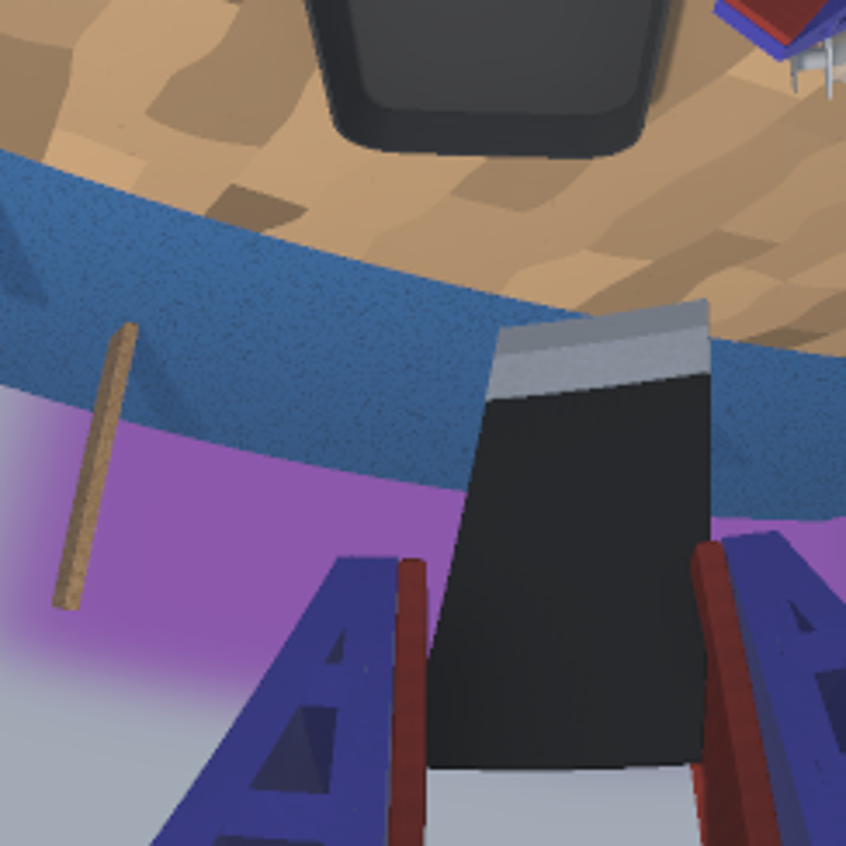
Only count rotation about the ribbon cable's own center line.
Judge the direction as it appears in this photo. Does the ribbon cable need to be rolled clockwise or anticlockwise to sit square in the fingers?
Clockwise
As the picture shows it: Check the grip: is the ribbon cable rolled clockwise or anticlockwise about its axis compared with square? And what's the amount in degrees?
Anticlockwise, 17°
